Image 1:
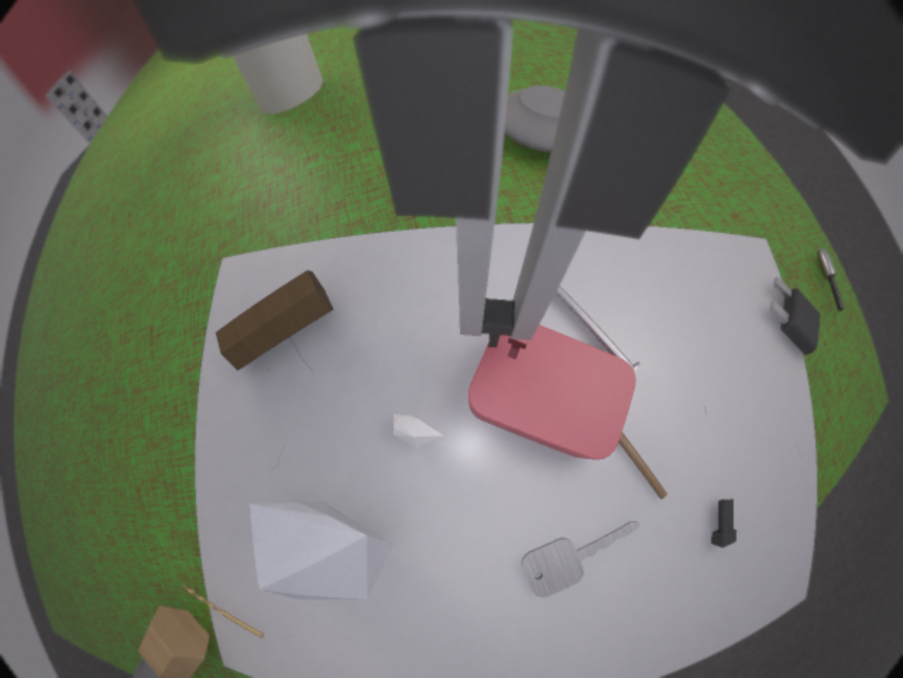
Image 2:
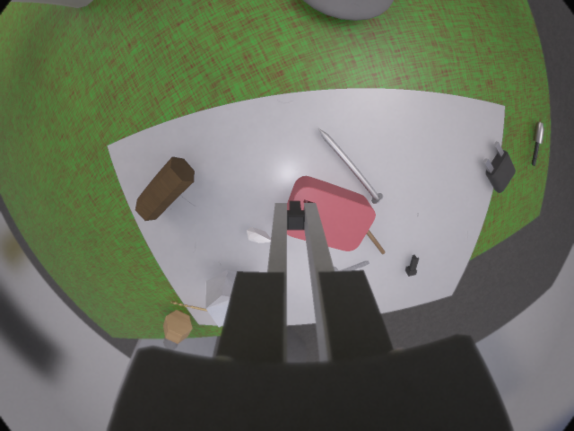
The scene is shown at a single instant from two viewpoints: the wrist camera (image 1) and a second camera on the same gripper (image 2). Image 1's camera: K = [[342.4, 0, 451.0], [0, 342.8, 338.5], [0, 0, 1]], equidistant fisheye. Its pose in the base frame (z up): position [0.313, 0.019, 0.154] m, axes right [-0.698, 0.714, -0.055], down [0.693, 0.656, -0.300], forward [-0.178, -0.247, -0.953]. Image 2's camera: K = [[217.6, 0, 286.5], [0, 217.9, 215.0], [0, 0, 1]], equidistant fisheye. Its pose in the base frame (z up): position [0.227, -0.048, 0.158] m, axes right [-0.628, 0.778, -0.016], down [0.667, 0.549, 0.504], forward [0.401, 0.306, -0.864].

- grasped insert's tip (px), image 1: [493, 338]
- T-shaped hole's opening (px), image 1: [514, 349]
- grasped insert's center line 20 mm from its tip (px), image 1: [497, 318]
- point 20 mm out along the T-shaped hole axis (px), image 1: [521, 333]
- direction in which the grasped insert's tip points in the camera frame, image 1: [0.03, 0.34, 0.94]
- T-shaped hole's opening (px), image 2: [307, 205]
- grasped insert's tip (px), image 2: [294, 205]
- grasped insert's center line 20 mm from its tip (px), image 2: [295, 219]
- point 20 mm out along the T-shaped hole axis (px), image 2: [309, 220]
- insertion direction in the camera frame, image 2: [0.02, -0.50, 0.86]
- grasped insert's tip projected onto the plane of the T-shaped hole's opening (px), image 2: [294, 202]
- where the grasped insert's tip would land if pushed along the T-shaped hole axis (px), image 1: [492, 341]
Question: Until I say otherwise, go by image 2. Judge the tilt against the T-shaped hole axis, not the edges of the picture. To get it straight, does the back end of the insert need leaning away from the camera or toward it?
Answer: Away from the camera
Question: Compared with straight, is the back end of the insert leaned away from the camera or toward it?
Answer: Toward the camera
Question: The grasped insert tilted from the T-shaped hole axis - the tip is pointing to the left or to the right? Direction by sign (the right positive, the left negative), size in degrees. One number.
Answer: -1
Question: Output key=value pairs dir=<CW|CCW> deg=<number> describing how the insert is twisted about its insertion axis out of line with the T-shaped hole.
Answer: dir=CCW deg=18
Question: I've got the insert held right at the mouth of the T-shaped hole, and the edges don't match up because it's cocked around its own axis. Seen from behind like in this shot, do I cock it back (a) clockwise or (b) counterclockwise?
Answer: a
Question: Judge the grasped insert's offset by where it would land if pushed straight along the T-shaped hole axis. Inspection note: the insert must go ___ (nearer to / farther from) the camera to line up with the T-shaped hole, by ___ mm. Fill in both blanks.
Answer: Farther from, 3.4 mm
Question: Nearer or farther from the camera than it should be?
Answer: nearer
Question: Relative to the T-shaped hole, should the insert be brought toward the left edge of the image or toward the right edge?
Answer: It should be brought toward the right edge.
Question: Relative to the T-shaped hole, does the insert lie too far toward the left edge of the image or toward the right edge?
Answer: It lies too far toward the left edge.
